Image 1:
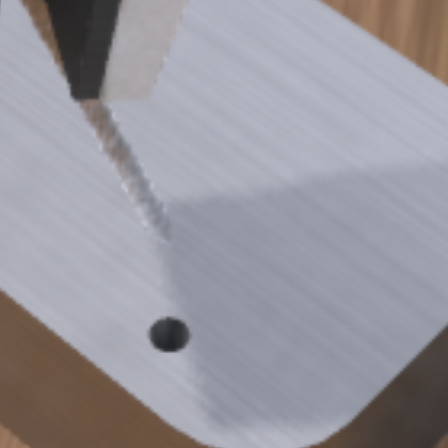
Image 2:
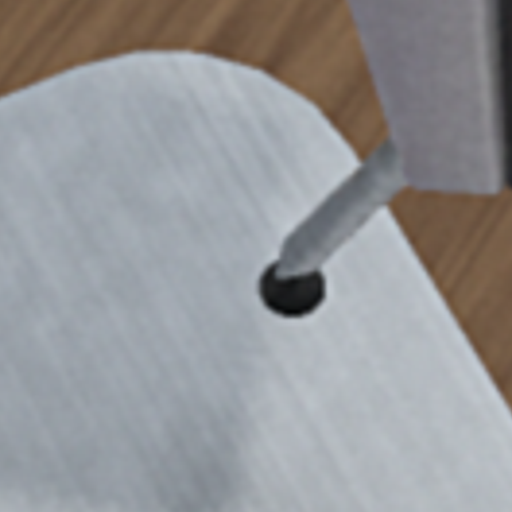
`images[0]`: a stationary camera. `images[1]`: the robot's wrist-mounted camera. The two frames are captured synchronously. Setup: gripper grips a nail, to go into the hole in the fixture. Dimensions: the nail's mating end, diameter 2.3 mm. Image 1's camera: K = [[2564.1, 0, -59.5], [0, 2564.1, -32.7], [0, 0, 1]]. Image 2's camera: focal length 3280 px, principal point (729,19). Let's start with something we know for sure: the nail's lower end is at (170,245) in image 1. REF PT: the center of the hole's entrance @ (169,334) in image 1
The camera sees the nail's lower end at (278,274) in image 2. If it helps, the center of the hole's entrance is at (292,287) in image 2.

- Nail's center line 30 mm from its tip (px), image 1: (65,53)
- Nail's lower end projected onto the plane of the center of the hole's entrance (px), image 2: (269,347)
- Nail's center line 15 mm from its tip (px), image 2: (389,168)
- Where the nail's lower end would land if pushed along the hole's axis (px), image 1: (167,299)
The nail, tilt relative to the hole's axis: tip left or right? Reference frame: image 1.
Right
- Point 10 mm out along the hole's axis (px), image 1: (172,274)
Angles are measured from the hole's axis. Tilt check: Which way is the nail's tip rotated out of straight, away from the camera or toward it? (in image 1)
The tip is rotated 3° away from the camera.
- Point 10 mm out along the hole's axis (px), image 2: (303,202)
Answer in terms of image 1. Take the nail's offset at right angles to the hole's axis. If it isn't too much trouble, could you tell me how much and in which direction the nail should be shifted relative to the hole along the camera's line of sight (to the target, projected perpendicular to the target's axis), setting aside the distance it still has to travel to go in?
3.9 mm toward the camera
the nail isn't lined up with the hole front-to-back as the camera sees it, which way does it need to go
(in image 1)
forward, toward the camera
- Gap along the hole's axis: 8.8 mm
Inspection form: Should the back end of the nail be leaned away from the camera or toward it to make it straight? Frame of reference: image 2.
The back end should be leaned 3° away from the camera.
